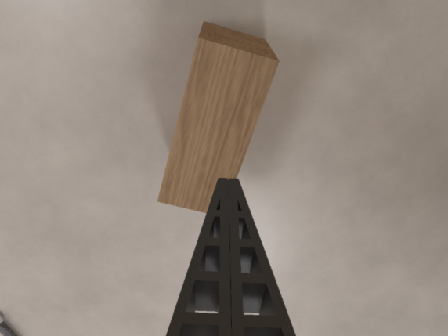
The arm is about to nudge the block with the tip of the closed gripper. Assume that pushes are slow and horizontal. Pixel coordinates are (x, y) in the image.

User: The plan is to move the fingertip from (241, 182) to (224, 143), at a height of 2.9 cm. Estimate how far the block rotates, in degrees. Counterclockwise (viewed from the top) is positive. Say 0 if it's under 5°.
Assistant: -17
